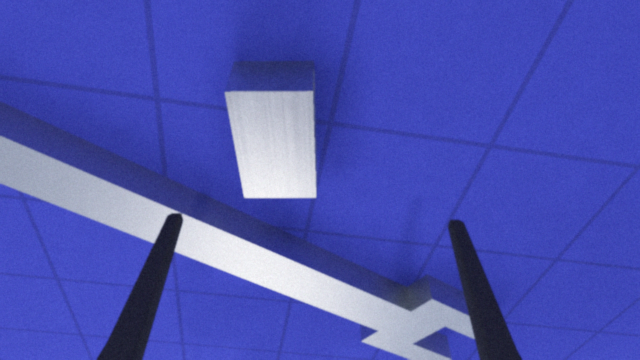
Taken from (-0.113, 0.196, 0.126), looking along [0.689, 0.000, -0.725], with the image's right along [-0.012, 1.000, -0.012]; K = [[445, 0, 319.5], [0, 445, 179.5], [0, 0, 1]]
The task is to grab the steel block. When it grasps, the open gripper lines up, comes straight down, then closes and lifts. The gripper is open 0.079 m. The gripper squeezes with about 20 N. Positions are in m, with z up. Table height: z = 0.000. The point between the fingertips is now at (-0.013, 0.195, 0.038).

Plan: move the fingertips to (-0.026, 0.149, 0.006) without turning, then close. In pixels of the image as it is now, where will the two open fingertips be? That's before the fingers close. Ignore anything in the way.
(59, 114) and (299, 120)

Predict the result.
A finger hits the steel block on the way in.
